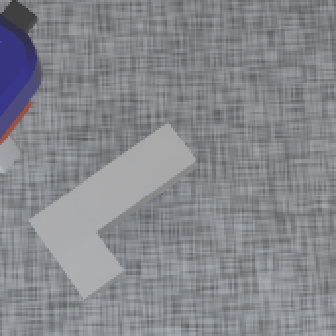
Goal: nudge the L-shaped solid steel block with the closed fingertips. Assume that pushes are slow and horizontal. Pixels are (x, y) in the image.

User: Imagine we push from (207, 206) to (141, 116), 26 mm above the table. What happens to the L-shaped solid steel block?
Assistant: It slides, and turns counterclockwise by about 40° (seen from above).
